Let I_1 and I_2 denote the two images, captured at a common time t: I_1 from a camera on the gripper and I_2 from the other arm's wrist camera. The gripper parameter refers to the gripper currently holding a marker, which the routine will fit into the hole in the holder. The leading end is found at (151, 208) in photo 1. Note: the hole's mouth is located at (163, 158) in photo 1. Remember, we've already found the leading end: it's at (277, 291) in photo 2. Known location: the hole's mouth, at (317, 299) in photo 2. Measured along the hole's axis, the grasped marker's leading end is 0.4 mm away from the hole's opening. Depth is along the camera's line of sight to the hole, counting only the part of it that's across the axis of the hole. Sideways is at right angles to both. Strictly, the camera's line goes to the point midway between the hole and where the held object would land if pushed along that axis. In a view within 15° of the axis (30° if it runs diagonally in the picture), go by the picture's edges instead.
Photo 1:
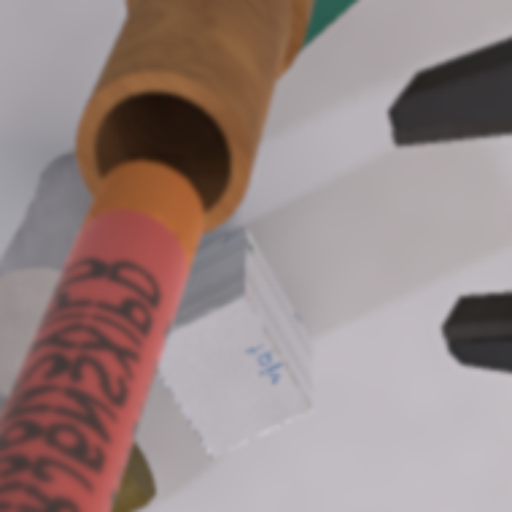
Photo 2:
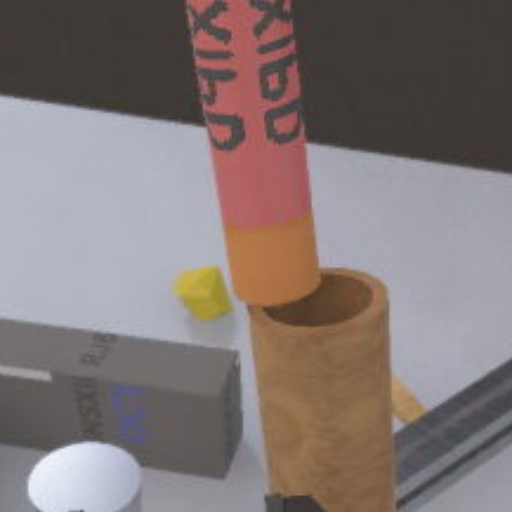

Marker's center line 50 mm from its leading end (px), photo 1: (53, 469)
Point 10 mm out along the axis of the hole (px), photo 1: (149, 198)
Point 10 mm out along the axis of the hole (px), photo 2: (311, 230)
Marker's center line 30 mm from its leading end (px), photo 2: (247, 67)
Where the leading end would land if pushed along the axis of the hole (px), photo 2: (277, 293)
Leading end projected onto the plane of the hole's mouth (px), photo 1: (151, 206)
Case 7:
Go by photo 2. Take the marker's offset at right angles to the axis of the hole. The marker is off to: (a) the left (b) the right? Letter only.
a
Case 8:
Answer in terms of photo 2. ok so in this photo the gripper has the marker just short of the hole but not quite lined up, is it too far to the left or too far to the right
too far to the left
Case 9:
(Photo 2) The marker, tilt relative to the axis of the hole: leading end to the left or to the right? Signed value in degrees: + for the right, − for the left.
2
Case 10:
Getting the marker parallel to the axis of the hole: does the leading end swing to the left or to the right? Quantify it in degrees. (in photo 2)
Left, 2°
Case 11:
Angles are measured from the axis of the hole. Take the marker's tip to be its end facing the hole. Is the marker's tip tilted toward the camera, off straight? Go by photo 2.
Yes.
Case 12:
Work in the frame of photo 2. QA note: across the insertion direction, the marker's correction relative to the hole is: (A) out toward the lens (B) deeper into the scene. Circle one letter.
A
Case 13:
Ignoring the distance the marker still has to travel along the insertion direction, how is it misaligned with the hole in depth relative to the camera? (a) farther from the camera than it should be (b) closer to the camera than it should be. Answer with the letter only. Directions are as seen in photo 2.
a
